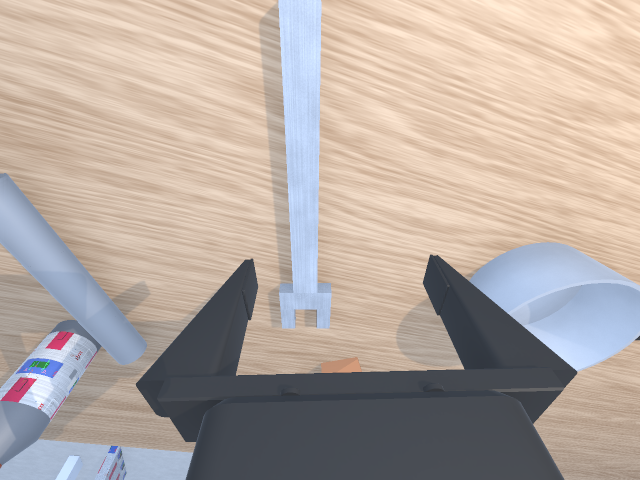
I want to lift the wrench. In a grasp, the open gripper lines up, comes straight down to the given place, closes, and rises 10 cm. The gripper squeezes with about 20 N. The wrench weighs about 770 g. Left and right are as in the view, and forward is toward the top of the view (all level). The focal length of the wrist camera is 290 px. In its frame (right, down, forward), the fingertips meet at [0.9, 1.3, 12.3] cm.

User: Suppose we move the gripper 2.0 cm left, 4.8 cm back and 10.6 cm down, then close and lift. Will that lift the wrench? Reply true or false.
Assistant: false

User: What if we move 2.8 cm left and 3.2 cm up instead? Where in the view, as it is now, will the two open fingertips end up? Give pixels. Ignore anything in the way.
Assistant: [155, 338] and [372, 332]

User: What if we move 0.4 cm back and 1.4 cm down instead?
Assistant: [261, 259] and [414, 256]

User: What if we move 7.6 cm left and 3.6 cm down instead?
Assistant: [119, 228] and [258, 225]
